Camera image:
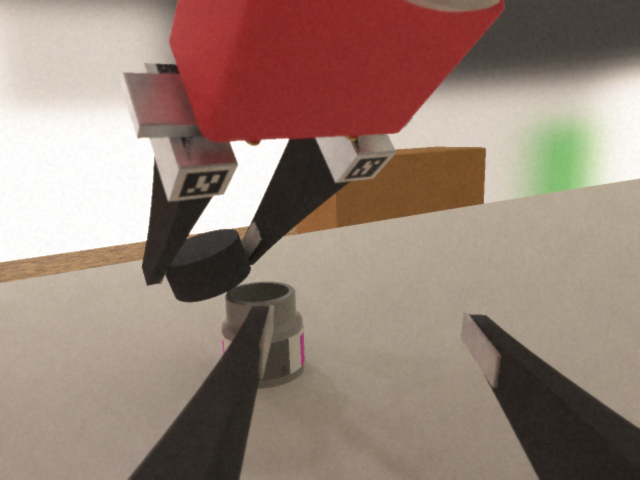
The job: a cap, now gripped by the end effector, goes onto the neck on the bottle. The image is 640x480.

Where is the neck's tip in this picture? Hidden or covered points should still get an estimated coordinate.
(260, 291)
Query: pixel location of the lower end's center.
(213, 280)
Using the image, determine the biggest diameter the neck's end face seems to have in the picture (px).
68 px
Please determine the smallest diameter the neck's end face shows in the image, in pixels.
21 px
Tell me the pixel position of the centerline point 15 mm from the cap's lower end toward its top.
(202, 254)
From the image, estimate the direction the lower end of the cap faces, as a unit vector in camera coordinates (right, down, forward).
[0.27, 0.89, 0.37]
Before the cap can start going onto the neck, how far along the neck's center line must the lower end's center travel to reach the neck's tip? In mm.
6.2 mm
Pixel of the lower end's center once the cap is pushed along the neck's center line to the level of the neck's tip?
(214, 292)
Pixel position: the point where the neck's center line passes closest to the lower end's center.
(259, 279)
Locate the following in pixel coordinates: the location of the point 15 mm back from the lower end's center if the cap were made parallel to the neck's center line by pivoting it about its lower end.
(210, 251)
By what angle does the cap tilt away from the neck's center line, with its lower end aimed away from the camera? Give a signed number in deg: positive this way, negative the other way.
7
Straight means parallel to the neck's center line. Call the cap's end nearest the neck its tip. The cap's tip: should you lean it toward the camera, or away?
toward
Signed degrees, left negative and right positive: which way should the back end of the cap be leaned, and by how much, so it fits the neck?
+15°
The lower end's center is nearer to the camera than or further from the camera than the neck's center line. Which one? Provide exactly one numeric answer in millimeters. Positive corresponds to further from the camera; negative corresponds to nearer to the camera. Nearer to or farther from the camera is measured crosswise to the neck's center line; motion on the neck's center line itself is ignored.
4.8
